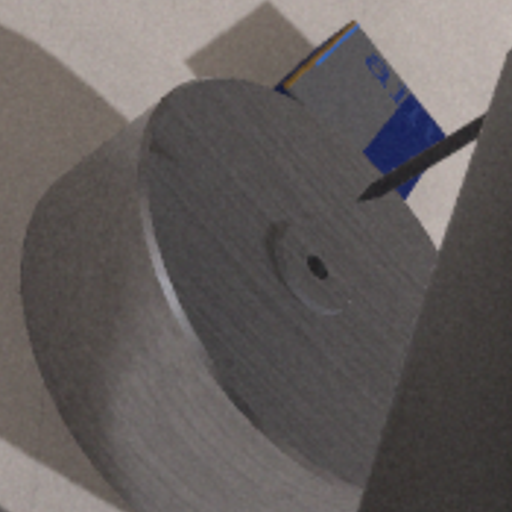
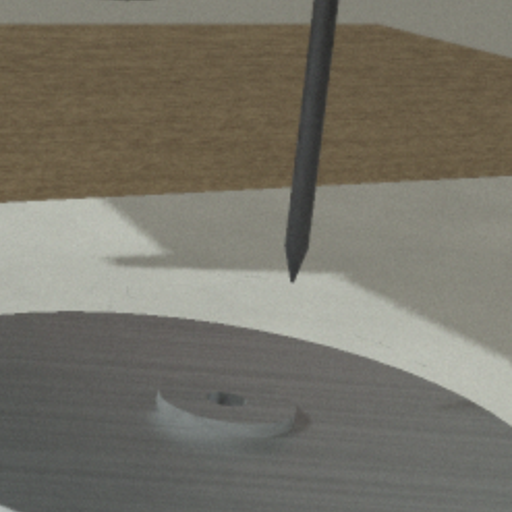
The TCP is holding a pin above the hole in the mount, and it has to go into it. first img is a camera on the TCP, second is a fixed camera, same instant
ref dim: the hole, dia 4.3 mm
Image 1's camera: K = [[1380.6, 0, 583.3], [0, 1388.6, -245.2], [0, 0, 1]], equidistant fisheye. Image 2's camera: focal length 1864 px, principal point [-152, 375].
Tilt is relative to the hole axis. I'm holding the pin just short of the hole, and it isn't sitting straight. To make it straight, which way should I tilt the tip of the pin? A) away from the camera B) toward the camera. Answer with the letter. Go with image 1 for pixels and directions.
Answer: B
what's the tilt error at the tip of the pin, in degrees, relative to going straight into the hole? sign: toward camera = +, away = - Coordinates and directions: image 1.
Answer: -5°
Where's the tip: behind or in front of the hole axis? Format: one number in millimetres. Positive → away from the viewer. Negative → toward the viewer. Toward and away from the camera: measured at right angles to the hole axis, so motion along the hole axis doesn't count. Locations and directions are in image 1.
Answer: -2.0
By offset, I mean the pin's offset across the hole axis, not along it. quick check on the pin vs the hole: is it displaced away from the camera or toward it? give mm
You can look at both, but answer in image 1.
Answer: toward the camera, 2.0 mm
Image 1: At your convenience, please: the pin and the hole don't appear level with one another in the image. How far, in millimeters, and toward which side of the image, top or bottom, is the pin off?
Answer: Toward the top, 4.6 mm
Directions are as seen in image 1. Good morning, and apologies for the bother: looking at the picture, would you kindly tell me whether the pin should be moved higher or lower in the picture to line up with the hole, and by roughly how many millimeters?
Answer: Lower, by 4.6 mm
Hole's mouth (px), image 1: [317, 267]
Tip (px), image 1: [357, 201]
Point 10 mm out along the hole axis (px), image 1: [366, 234]
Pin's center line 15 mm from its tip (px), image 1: [435, 154]
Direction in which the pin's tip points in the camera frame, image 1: [-0.78, 0.57, 0.27]
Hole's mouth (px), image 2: [226, 399]
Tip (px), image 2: [292, 282]
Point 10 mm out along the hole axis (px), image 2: [241, 309]
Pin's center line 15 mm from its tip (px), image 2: [309, 138]
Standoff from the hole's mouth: 13.1 mm
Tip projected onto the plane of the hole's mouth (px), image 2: [271, 400]
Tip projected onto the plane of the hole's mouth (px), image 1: [293, 244]
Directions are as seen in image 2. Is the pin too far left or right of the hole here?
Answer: right
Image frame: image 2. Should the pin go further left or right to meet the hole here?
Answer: left
